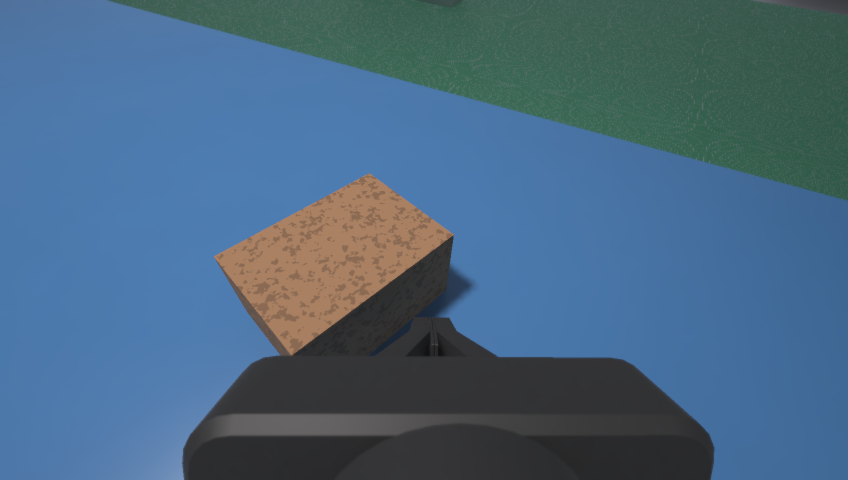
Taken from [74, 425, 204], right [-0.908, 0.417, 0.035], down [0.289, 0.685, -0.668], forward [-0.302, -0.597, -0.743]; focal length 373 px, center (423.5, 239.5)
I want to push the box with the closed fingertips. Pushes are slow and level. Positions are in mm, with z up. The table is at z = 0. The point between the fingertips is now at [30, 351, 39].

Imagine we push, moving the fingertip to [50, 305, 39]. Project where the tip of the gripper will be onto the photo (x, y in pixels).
[360, 278]

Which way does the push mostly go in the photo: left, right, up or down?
left

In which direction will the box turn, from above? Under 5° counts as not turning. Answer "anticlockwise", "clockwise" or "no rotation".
no rotation

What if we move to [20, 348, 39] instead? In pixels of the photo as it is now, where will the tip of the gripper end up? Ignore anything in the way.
[446, 324]

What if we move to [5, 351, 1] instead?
[466, 351]

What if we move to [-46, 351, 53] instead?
[565, 269]

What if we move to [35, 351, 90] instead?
[424, 276]

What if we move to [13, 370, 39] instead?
[480, 358]

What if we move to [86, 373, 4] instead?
[338, 454]

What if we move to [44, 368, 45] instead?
[419, 375]
